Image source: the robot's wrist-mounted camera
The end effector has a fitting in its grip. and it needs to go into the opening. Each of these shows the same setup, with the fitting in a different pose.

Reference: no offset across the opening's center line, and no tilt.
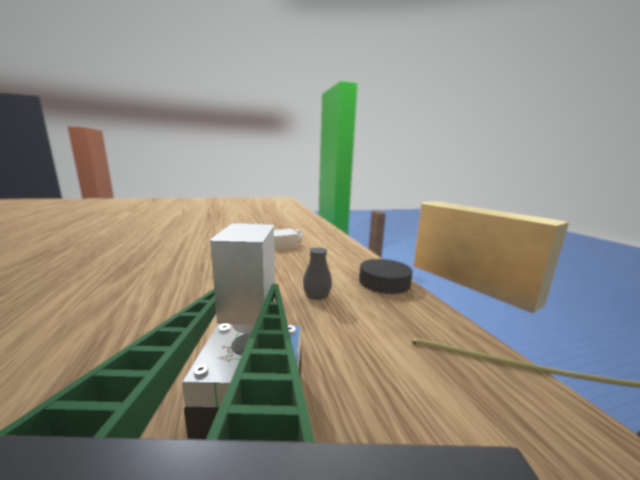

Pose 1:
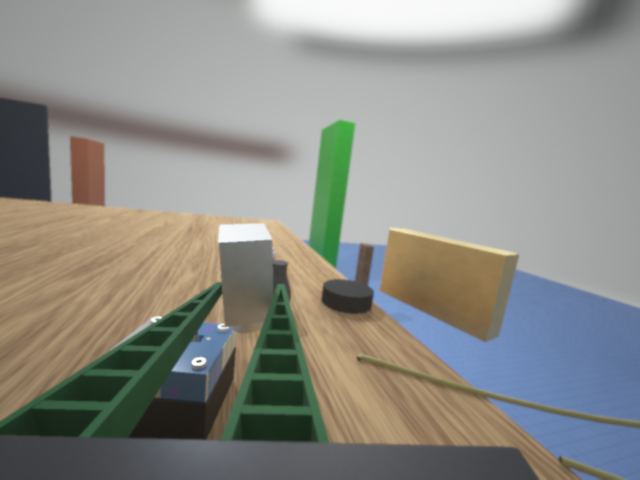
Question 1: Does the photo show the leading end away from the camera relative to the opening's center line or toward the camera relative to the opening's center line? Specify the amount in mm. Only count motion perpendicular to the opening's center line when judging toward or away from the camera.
Toward, 11.4 mm

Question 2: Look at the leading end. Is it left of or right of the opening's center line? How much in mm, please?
Right, 31.3 mm

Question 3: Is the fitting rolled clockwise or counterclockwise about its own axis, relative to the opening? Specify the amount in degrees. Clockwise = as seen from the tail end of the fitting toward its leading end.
Counterclockwise, 18°

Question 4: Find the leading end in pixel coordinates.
[248, 323]

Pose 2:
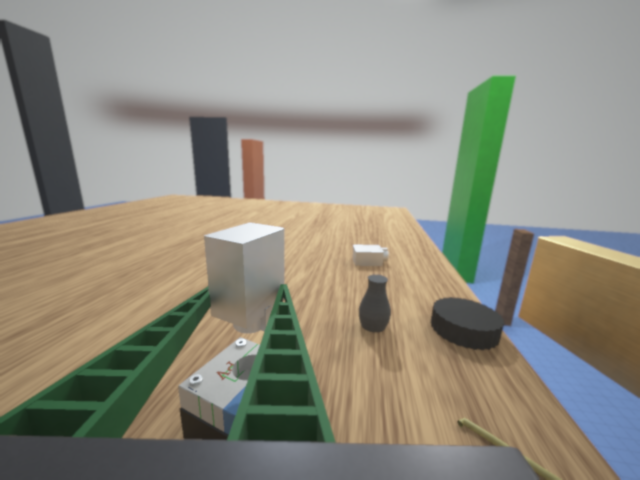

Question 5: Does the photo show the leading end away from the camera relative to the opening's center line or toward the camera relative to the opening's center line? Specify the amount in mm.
Toward, 0.7 mm

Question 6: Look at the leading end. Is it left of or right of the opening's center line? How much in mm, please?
Right, 0.7 mm

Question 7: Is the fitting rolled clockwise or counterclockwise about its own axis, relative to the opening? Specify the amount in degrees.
0°

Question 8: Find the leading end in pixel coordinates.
[250, 323]

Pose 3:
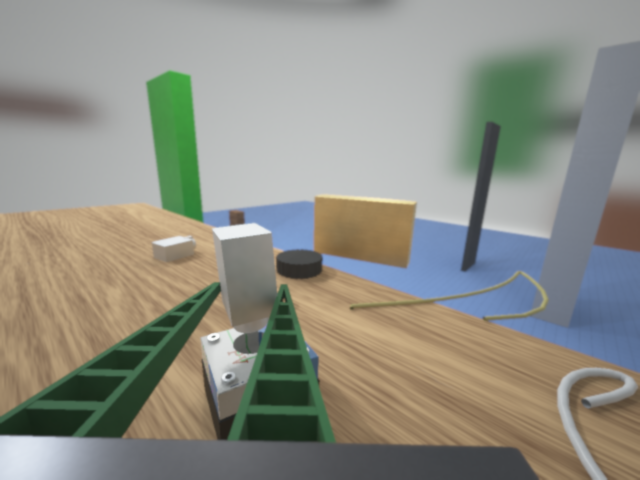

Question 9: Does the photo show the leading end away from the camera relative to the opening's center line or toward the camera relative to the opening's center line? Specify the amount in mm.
Toward, 3.0 mm

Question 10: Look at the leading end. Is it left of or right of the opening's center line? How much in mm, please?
Left, 0.2 mm

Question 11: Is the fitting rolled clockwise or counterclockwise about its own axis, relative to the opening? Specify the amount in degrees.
Clockwise, 4°

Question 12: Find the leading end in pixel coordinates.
[250, 324]

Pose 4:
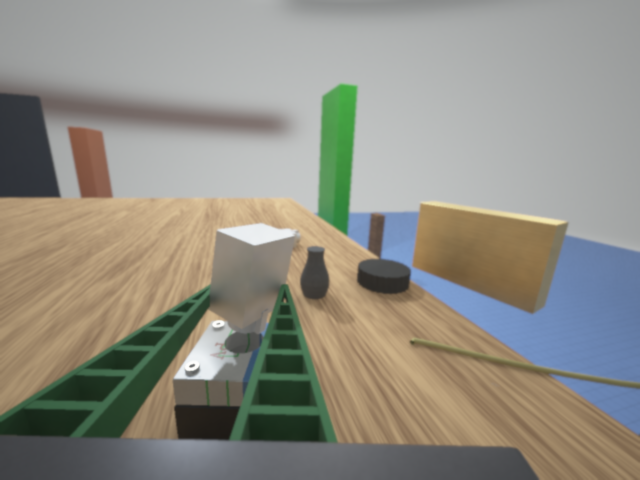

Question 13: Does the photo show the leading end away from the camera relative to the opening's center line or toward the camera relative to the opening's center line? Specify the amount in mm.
Away, 2.0 mm

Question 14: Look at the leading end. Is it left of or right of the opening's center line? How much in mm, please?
Right, 0.5 mm

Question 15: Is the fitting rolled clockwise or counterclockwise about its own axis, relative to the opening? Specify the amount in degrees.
Clockwise, 28°

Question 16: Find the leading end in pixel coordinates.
[244, 323]
